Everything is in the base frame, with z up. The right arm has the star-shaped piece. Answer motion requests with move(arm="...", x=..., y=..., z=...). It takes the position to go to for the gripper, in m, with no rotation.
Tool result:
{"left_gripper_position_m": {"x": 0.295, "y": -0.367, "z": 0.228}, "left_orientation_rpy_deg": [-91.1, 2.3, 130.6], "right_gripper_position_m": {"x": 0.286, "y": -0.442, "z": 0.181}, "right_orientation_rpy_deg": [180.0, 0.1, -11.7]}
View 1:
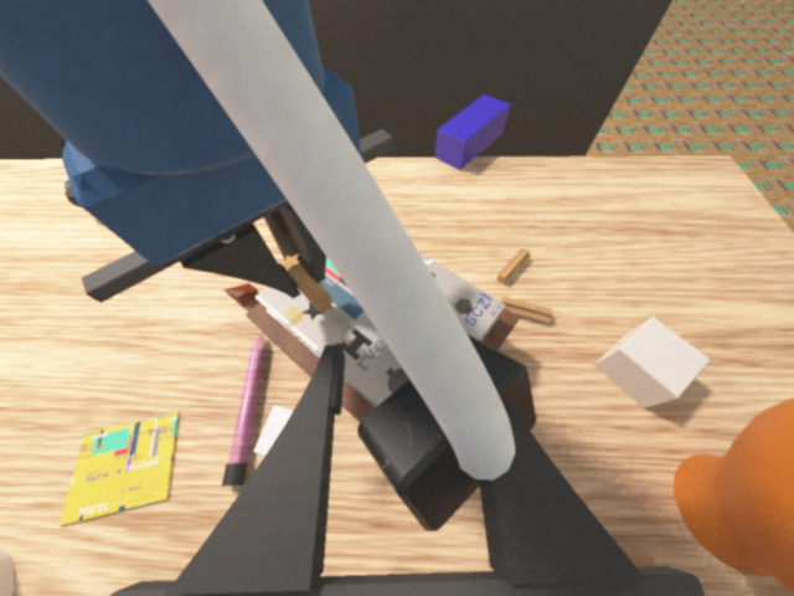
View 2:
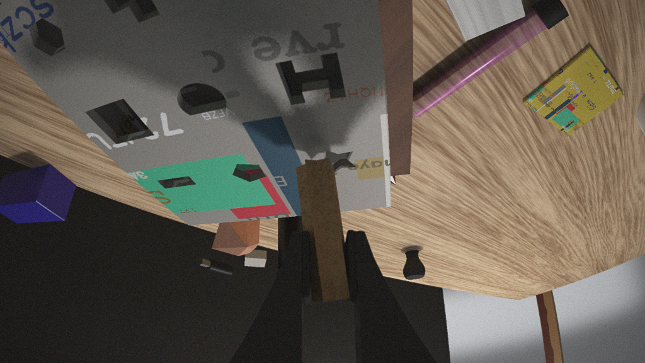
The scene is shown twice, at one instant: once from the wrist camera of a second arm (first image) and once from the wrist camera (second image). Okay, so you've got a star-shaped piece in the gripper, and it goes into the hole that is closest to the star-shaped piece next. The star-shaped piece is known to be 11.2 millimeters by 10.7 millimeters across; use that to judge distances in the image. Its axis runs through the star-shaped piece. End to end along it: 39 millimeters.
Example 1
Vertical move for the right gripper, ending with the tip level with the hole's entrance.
move(arm="right", x=0.286, y=-0.442, z=0.177)
